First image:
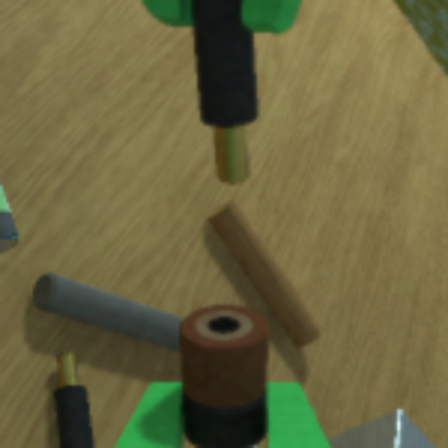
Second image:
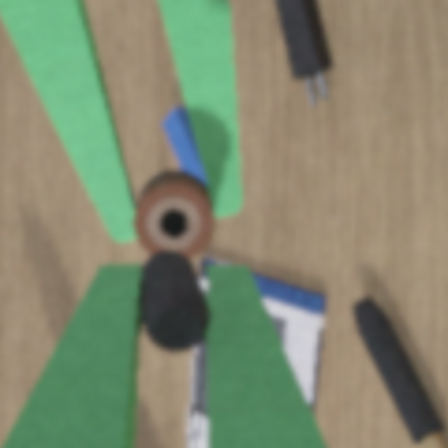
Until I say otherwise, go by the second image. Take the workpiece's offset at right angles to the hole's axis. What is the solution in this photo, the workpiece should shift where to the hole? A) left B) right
B
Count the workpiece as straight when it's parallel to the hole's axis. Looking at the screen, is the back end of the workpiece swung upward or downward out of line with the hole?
upward
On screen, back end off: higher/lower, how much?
Higher, 2°
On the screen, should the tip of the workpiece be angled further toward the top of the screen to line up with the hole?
Yes
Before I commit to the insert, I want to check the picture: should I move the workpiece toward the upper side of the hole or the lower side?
Move it toward the upper side in the picture.
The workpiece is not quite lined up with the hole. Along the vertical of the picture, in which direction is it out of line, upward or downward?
Downward
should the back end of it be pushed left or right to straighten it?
left
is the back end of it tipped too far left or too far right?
right
